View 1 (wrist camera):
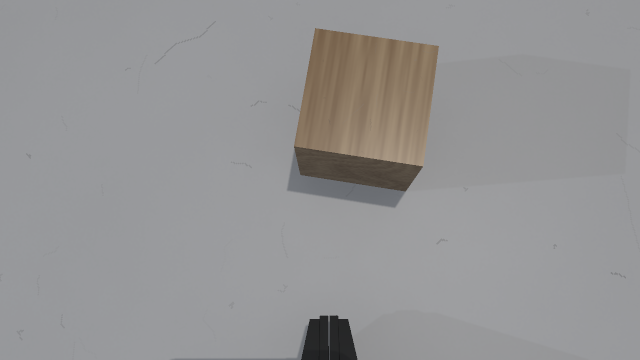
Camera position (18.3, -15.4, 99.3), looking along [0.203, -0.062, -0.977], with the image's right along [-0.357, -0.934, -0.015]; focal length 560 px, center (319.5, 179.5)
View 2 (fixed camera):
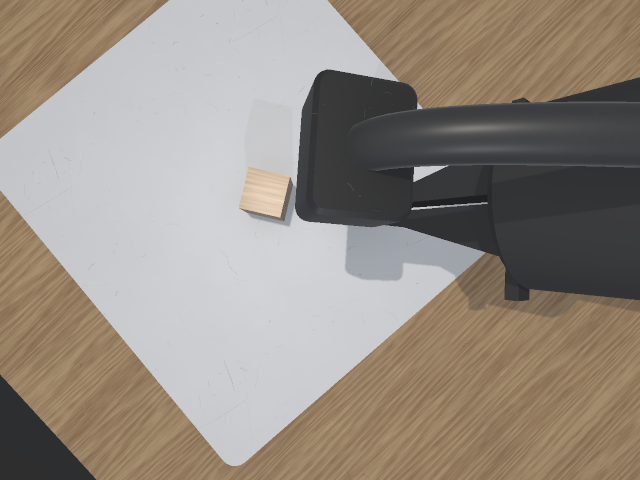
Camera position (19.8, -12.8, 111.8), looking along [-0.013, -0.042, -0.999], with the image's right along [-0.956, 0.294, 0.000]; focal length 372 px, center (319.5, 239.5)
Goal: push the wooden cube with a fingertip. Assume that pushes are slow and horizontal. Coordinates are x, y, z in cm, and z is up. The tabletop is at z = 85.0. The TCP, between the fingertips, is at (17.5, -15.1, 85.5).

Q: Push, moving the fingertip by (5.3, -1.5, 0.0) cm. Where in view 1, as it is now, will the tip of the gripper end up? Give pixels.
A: (309, 116)

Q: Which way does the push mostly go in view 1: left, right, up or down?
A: up

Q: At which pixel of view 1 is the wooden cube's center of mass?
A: (363, 115)

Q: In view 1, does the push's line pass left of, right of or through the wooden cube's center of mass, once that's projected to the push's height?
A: Left of it

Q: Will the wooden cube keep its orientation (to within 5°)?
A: No.

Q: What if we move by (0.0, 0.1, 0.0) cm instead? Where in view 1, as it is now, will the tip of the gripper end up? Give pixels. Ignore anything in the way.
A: (324, 338)

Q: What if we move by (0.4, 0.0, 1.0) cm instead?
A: (320, 321)
